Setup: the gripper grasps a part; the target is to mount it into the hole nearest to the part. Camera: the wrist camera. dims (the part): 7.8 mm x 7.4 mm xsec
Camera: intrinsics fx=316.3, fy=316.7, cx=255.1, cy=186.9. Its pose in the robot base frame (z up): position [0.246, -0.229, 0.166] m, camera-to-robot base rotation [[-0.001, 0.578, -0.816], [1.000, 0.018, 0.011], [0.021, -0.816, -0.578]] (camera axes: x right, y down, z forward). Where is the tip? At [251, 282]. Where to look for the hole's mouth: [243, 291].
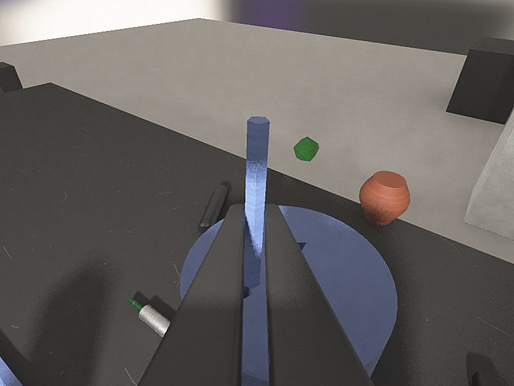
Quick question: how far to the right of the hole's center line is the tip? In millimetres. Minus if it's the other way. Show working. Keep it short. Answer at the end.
Tip at [251, 282], hole at [243, 291]
Gap along the axis ≈ 9.3 mm
Pushed straight in, it lands at [251, 294]
Its miss has a component of 7.8 px right
Scale that way ≈ 1.99 px/mm
Offset = 7.8 / 1.99 = 3.9 mm
So: 3.9

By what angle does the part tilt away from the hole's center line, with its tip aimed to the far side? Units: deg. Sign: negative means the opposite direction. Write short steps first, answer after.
If it were straight, the part would be seen about 38° from end-on
It's seen about 42° from end-on
Its rear end leans 42 - 38 = 4° to the far side, so its tip points to the near side
So: -4

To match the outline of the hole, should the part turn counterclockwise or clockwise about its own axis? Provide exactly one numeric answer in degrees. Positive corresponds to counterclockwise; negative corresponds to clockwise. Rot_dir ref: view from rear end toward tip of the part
-1

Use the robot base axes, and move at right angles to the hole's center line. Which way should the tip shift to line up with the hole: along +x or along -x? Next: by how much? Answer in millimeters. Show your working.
Move right ≈ -3.9 mm, along [-0.01, 1.00, 0.00]
Move to the far side ≈ 1.9 mm, along [-1.00, -0.01, 0.00]
x: -3.9 × -0.01 + 1.9 × -1.0 = -1.9 mm
So: 1.9 mm -x

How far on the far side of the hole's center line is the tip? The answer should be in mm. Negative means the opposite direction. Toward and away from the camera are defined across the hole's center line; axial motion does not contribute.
-1.9

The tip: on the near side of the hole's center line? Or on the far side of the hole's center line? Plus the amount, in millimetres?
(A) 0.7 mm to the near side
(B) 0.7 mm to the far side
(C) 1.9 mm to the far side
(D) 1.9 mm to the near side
D

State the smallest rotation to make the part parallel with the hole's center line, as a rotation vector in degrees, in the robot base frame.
[1, 4, 0]

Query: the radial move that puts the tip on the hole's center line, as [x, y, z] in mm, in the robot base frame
[-1.8, -4.0, 0.0]

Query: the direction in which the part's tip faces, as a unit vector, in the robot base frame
[0.06, -0.02, -1.00]

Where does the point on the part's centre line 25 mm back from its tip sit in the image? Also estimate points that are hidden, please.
[253, 243]

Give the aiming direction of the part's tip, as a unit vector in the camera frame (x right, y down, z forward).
[-0.04, 0.85, 0.53]
